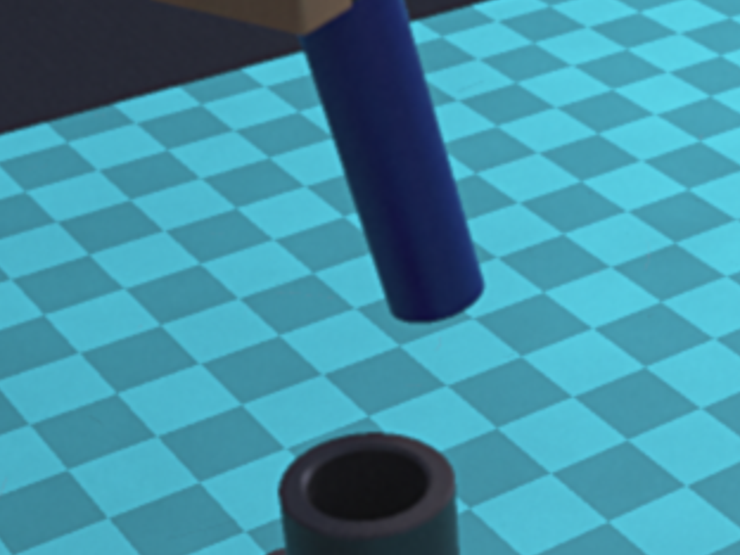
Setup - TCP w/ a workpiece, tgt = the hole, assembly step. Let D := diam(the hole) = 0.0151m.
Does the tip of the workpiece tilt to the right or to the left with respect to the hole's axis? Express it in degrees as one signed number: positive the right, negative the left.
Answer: +11.8

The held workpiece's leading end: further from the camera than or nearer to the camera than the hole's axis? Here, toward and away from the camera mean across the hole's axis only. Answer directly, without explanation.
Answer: Further

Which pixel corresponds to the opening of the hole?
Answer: (366, 481)

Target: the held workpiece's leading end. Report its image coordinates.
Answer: (436, 295)

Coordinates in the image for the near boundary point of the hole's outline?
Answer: (368, 519)

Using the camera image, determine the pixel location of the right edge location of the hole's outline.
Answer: (428, 476)

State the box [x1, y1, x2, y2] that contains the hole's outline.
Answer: [305, 445, 428, 519]

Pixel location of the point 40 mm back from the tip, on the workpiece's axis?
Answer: (355, 33)

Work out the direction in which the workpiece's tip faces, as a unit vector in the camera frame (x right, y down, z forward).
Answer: [0.19, 0.77, 0.61]

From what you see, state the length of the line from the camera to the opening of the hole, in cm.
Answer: 22.9 cm

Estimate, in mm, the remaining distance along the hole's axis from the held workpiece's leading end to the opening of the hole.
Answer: 3.2 mm

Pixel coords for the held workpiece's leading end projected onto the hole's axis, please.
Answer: (364, 460)

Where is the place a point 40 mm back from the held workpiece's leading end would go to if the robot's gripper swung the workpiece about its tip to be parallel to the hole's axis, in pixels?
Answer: (420, 23)

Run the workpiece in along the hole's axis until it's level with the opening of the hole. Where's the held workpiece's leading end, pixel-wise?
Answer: (437, 314)

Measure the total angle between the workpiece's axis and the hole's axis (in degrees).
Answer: 11.8 degrees
